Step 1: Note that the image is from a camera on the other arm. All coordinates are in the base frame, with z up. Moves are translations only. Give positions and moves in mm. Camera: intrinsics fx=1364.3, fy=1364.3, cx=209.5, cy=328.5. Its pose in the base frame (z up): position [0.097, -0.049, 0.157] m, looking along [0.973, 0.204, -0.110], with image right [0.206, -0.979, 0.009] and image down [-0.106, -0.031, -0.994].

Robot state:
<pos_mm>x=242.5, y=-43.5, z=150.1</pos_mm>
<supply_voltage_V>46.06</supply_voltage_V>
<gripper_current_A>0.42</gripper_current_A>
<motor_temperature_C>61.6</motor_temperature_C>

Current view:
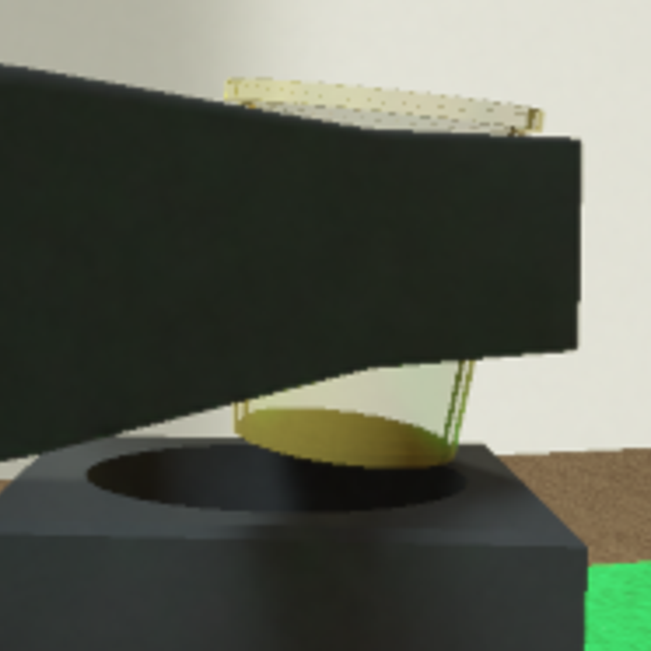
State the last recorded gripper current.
0.42 A
